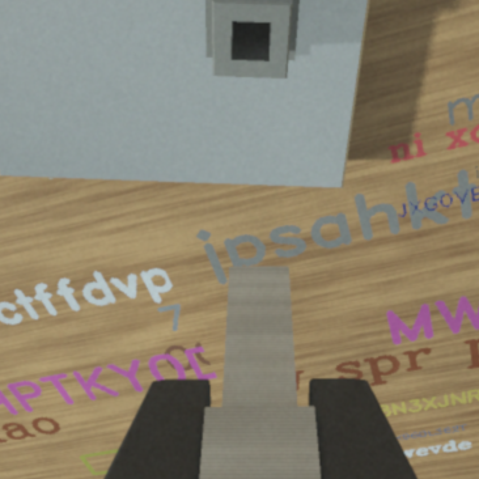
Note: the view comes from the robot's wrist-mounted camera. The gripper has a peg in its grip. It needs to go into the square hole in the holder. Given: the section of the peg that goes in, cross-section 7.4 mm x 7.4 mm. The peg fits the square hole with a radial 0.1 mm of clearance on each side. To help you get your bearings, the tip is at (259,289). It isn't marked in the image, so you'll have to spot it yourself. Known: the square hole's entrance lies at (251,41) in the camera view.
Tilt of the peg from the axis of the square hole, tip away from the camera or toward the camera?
away
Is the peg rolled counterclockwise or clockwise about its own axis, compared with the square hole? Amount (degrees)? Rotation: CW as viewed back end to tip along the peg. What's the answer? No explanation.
2.6 degrees counterclockwise
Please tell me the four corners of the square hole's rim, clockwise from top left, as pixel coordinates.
(231,21), (271,22), (269,61), (230,59)
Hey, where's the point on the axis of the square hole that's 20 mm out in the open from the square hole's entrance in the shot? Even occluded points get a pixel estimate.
(249,92)
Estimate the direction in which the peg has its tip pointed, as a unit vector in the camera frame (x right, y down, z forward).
[0.01, -0.61, 0.79]
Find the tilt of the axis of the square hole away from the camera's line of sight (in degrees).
24.4
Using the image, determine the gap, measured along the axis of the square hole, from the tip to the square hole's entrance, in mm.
71.2
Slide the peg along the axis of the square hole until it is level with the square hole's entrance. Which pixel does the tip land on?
(262,42)
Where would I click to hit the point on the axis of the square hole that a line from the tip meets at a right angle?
(241,288)
